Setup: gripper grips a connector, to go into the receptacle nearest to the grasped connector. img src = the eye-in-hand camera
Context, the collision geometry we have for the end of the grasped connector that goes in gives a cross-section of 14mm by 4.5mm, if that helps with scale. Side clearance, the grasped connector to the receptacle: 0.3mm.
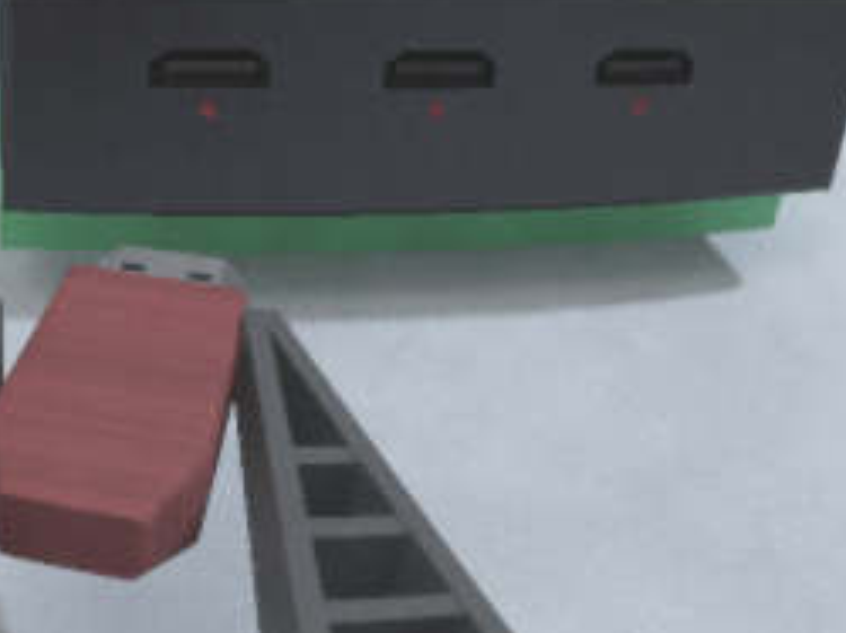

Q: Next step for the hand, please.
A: Tilt the connector's back end 11° right and 6° to the far side, pivoting on its leading end. Move the connector 7 mm right and 6 mm to the near side. Then push it straight in.
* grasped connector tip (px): (172, 271)
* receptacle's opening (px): (210, 68)
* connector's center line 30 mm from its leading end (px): (98, 461)
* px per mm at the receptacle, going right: 8.4
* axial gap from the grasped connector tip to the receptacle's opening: 33 mm
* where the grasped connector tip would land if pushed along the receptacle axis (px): (162, 124)
